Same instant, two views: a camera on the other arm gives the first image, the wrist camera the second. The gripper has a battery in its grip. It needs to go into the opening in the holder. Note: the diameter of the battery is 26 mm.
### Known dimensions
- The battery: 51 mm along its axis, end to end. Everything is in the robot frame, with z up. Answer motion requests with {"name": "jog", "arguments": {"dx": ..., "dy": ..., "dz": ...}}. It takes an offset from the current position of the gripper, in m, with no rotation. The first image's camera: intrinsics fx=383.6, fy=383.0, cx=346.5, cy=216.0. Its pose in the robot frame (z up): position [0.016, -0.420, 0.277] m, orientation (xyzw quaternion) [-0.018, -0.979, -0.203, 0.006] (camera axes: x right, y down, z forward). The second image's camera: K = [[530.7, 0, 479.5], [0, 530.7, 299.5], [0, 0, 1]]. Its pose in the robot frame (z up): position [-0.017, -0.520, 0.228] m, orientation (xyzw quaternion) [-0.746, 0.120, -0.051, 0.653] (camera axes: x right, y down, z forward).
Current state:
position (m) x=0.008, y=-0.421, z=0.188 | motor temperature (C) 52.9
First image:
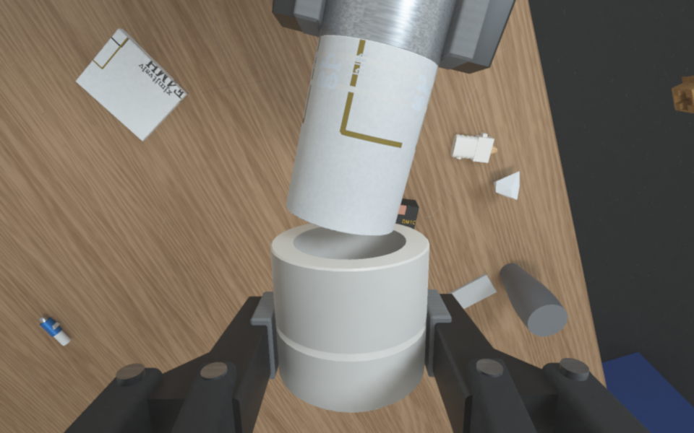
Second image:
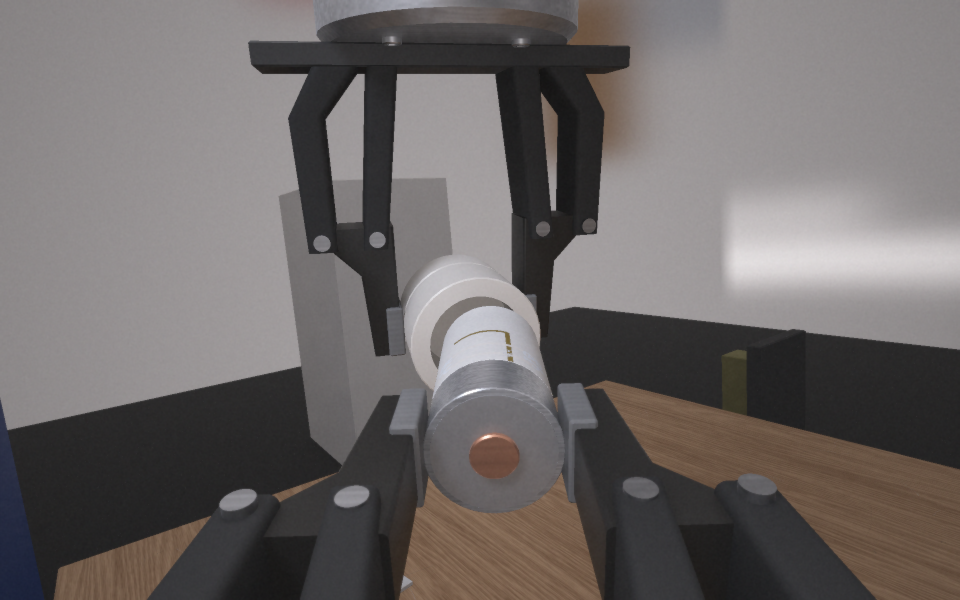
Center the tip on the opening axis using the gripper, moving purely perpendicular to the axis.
{"name": "jog", "arguments": {"dx": -0.002, "dy": 0.000, "dz": 0.001}}
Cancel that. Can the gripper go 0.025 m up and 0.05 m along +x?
{"name": "jog", "arguments": {"dx": 0.050, "dy": 0.000, "dz": 0.025}}
